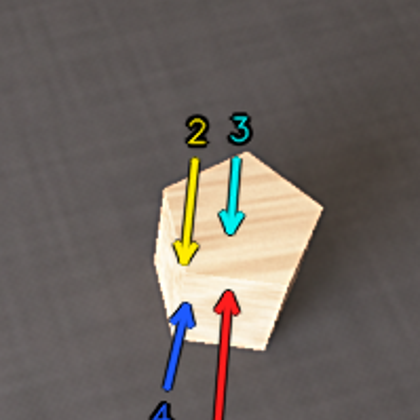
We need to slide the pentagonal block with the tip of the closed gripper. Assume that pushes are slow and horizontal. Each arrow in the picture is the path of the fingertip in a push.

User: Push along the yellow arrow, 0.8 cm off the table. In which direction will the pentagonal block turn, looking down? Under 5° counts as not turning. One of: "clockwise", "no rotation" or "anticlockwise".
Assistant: anticlockwise
